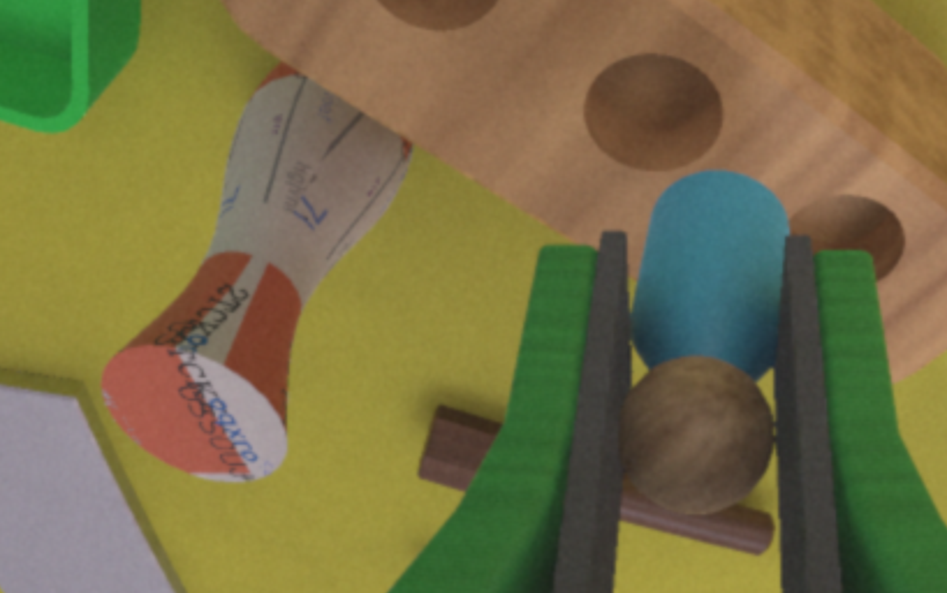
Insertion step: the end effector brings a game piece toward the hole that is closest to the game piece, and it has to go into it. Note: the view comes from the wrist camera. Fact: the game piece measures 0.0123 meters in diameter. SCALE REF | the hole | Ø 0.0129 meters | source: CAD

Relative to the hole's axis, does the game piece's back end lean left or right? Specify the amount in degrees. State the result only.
4 degrees left

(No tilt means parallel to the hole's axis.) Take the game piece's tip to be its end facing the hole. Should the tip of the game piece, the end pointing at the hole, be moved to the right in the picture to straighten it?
No

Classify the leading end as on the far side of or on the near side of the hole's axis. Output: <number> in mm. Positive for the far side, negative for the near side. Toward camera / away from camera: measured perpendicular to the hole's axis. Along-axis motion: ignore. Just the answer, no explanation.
5.4

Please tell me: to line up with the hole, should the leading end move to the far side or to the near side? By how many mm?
5.4 mm to the near side

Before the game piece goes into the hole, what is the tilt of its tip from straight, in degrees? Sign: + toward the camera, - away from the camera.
-4°

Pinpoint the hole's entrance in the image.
(653, 114)

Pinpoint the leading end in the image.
(719, 226)

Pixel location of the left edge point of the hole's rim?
(583, 111)

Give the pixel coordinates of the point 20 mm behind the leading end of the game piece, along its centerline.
(701, 382)

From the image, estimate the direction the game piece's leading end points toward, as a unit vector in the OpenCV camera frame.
[0.09, -0.58, 0.81]

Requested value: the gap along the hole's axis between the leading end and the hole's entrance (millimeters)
9.2

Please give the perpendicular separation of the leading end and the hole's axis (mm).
8.4
